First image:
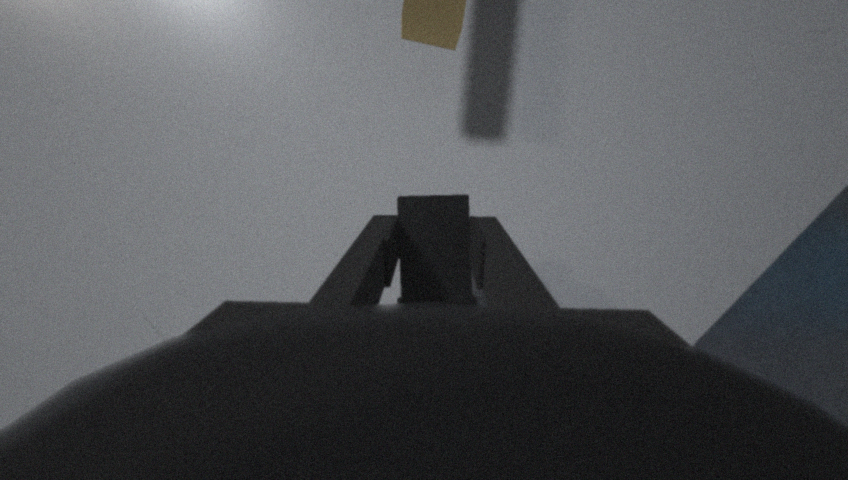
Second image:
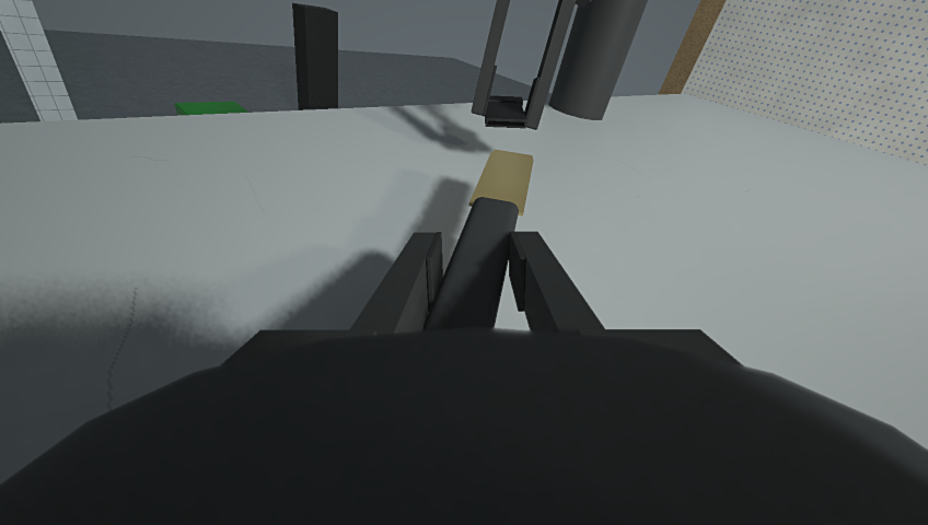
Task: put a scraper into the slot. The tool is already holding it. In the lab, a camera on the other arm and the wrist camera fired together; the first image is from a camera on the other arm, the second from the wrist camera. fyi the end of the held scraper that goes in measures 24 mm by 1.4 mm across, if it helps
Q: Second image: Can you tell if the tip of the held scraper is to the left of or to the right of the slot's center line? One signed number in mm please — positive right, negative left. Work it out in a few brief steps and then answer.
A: Leading end at [513, 152], slot at [506, 123]
Gap along the axis ≈ 58.7 mm
Pushed straight in, it lands at [506, 119]
Its miss has a component of 1.0 px right
Scale that way ≈ 1.47 px/mm
Offset = 1.0 / 1.47 = 0.7 mm
Answer: +0.7
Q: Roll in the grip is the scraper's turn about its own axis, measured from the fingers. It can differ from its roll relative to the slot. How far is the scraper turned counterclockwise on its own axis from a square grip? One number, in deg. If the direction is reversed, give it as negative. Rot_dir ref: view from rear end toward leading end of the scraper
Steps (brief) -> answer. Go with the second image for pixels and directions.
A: Across its leading end, its midline runs from [495, 149] to [531, 155]
Square in the fingers, that would run from [494, 151] to [532, 153]
So it's rolled about 6° clockwise
Answer: -6
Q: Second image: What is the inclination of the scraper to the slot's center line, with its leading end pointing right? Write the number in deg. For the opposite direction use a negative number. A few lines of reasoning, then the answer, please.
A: Leading end at [513, 152]
50 mm back along its center line: [500, 193]
If it were straight, that would be at [522, 194]
The difference has a component of 20.5 px left
At about 2.18 px/mm, that's 20.5 / 2.18 = 9.4 mm
Its rear end leans asin(9.4 / 50) = 11° that way, so its leading end points right
Answer: +11
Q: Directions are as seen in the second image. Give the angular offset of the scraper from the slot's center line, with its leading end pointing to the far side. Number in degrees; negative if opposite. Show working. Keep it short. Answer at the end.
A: Leading end at [513, 152]
50 mm back along its center line: [500, 193]
If it were straight, that would be at [522, 194]
The difference has a component of 5.4 px to the near side
At about 1.91 px/mm, that's 5.4 / 1.91 = 2.8 mm
Its rear end leans asin(2.8 / 50) = 3° that way, so its leading end points to the far side
Answer: +3
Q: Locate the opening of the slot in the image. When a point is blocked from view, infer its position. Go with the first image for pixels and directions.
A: [432, 195]
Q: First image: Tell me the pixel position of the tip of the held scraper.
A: [428, 44]
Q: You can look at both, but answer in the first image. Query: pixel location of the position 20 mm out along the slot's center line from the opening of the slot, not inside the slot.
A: [430, 145]
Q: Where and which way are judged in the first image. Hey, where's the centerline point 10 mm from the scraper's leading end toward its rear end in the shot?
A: [432, 18]
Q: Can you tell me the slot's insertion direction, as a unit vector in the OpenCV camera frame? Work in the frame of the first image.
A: [0.04, 1.00, 0.03]
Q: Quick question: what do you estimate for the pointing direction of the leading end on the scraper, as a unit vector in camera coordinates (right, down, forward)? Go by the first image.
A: [-0.16, 0.99, -0.01]
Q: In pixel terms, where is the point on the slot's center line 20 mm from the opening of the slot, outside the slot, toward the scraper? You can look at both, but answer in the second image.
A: [508, 133]
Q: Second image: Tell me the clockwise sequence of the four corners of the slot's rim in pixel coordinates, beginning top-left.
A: [487, 120], [524, 122], [524, 126], [487, 124]
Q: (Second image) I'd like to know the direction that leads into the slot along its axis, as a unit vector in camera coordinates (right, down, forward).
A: [0.02, -0.62, 0.79]
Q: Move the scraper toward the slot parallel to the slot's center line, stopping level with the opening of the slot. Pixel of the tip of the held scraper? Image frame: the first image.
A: [434, 195]
